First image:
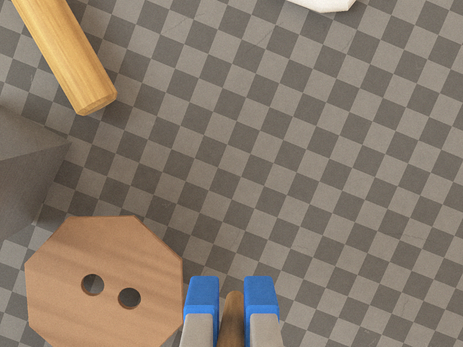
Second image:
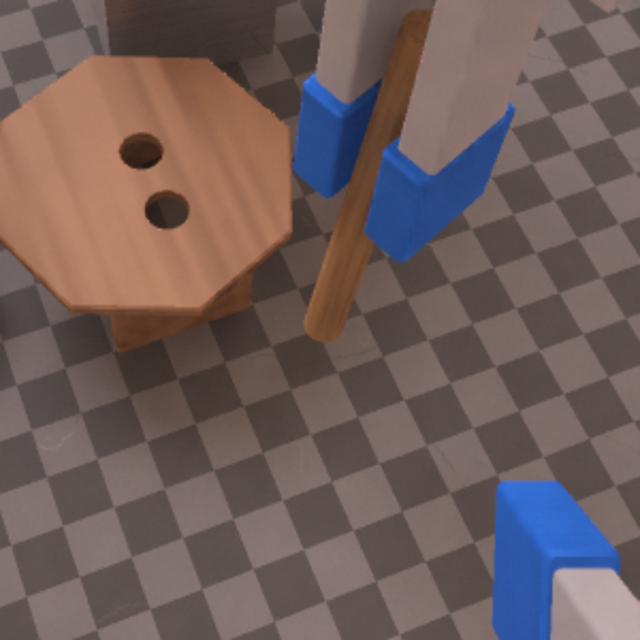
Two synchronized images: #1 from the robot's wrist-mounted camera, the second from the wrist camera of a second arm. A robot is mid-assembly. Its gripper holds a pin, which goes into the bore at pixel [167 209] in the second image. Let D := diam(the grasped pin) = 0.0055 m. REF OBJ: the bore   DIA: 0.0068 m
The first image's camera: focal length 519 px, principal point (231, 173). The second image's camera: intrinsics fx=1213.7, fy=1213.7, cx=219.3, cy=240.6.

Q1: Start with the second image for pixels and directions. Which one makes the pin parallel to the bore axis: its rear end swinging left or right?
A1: left

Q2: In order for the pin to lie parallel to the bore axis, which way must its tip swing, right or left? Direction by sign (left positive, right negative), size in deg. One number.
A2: -6

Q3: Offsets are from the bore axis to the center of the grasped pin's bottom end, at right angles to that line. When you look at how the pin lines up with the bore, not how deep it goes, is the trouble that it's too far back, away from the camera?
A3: No

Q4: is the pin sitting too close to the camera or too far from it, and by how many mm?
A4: too close to the camera, 20 mm

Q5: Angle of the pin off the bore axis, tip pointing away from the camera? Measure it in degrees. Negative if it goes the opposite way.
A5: -9

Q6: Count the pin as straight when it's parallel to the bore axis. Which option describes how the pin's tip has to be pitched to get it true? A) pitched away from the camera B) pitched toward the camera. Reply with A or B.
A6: A

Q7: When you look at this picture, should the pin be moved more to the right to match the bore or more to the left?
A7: left
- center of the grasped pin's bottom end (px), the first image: (235, 300)
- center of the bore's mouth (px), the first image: (129, 298)
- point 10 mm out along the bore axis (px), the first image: (122, 312)
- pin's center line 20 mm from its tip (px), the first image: (233, 316)
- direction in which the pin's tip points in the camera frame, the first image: [0.03, 0.04, 1.00]
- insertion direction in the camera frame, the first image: [0.00, -0.14, 0.99]
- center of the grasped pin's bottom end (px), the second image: (323, 325)
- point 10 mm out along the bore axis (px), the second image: (165, 174)
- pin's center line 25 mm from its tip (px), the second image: (361, 215)
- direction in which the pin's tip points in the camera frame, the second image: [-0.13, 0.60, 0.79]
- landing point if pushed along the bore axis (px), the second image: (320, 340)
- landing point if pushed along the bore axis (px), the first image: (235, 293)

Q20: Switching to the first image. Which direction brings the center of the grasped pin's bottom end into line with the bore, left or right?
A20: left

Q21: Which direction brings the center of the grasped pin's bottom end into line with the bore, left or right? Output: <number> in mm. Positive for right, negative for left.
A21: -30
